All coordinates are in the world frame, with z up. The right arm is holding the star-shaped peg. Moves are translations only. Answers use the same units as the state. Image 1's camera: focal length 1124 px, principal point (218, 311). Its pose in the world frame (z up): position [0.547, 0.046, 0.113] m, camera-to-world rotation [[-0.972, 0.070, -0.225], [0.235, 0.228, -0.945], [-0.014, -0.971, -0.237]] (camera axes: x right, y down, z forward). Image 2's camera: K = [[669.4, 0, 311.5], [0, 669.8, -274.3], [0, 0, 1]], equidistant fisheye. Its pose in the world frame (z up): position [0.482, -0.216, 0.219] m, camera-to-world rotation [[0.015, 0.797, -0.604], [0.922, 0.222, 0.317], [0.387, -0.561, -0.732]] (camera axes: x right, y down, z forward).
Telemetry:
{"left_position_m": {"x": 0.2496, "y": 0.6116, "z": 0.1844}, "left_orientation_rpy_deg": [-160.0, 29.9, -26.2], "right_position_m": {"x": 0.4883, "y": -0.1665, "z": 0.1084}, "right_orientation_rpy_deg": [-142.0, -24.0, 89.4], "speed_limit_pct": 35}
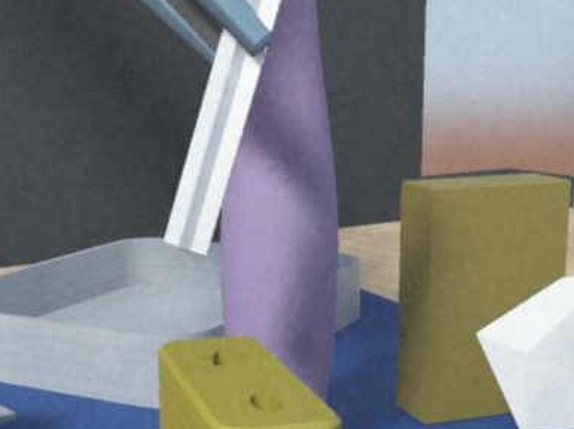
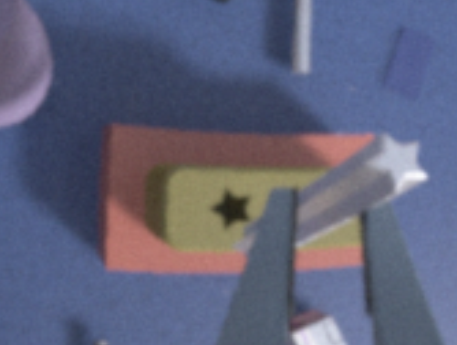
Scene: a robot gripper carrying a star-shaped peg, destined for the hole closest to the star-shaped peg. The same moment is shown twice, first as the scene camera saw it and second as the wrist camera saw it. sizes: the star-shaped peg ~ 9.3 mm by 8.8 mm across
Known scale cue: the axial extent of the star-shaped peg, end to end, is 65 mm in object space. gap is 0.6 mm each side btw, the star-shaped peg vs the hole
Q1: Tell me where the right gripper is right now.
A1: {"x": 0.4883, "y": -0.1665, "z": 0.1084}
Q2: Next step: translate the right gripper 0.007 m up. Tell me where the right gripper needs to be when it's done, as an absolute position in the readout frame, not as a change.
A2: {"x": 0.4883, "y": -0.1665, "z": 0.1154}
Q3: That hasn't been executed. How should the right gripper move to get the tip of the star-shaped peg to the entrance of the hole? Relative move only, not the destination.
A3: {"x": -0.0070, "y": 0.0022, "z": -0.0221}
